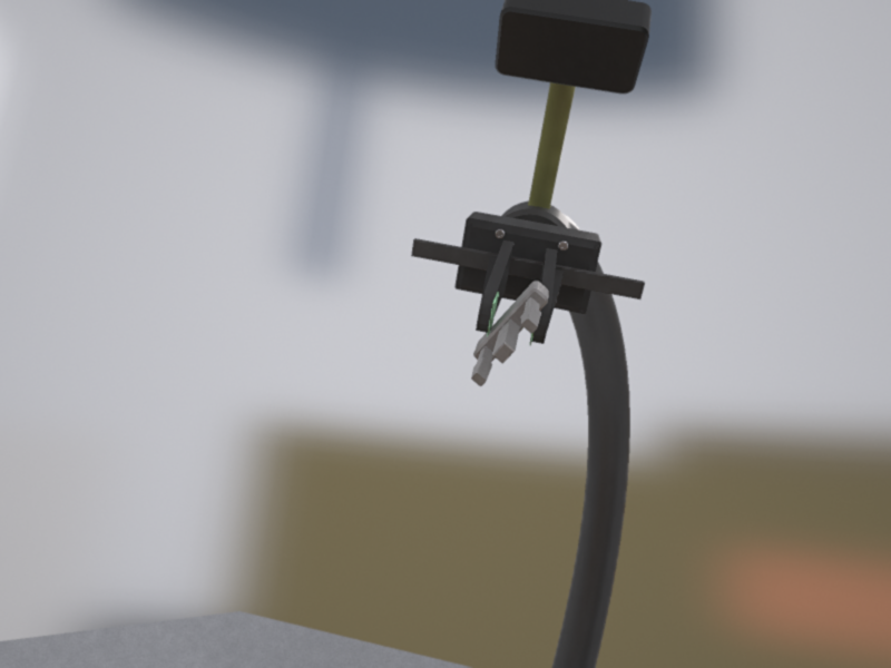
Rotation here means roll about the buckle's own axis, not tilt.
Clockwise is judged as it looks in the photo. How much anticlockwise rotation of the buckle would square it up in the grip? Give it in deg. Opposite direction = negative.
31
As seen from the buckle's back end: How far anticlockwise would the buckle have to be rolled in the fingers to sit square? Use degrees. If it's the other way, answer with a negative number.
-31
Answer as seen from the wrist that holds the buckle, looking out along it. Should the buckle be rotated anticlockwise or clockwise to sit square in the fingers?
clockwise
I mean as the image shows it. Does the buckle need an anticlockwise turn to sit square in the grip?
yes
